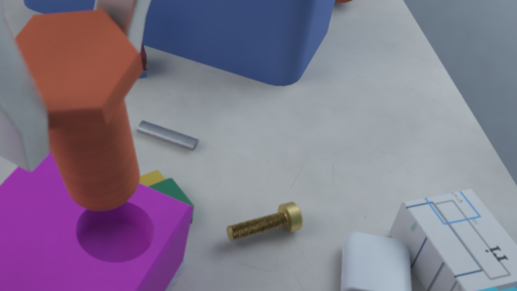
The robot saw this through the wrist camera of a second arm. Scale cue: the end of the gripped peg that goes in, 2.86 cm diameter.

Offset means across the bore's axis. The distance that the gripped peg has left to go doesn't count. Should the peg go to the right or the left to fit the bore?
It should go to the right.
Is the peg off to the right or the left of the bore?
It's off to the left.
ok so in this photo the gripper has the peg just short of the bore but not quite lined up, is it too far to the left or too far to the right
too far to the left
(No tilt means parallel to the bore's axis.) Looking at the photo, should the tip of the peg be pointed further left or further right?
It should be pointed further left.
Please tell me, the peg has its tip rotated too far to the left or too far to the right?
Too far to the right.
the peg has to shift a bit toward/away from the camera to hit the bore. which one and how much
away, 3 mm
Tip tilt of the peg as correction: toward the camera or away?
As correction, the tip should be tilted 12° toward the camera.
